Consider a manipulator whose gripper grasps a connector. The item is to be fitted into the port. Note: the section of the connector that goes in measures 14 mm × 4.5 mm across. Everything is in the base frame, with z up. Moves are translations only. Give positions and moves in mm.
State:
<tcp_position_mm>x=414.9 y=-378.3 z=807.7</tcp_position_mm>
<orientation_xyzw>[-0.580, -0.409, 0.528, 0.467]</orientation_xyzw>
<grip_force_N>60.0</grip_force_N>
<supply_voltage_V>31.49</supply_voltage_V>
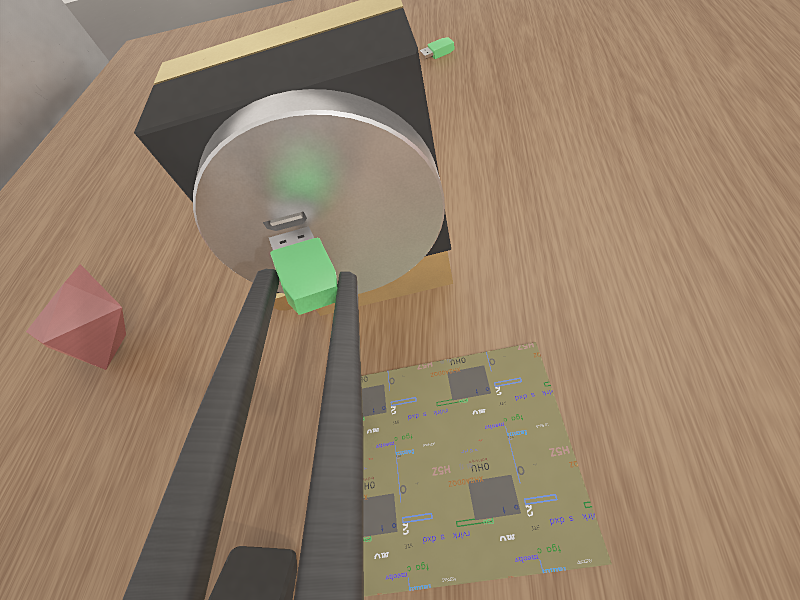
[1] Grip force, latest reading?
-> 60.0 N
